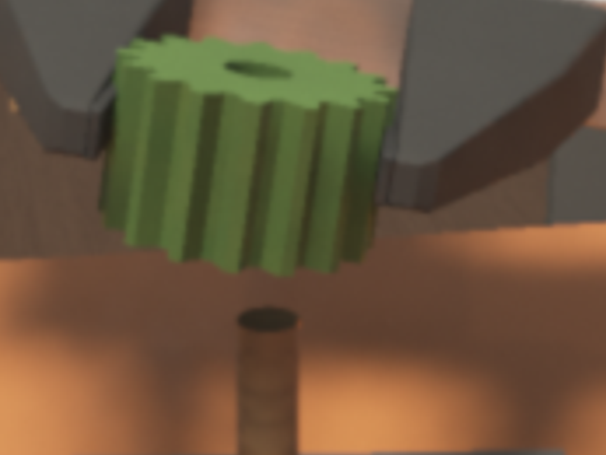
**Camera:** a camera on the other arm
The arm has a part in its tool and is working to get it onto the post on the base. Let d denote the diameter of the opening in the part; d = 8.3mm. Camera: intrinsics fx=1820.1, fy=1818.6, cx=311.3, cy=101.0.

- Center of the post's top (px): (268, 319)
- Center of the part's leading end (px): (235, 228)
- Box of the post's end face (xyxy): [236, 306, 300, 332]
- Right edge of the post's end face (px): (300, 319)
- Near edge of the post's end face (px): (268, 332)
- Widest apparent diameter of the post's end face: 64 px
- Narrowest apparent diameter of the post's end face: 25 px
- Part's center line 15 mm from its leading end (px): (252, 106)
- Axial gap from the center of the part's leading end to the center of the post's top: 10 mm
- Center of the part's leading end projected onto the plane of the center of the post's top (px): (235, 305)
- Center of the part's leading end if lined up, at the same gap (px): (268, 241)
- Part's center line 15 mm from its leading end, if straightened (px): (234, 106)
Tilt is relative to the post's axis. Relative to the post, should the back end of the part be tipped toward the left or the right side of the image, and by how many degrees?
Toward the left side, 8 degrees
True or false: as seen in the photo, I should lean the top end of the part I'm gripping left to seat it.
True
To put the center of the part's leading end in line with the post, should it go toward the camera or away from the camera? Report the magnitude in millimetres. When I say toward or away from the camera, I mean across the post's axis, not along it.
Toward, 4 mm
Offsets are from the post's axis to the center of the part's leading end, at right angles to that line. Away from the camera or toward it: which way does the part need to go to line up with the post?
toward
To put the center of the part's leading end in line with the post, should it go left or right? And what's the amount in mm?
Right, 4 mm
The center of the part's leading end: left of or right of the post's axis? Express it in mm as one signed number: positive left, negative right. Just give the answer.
4
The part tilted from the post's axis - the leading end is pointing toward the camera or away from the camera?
Toward
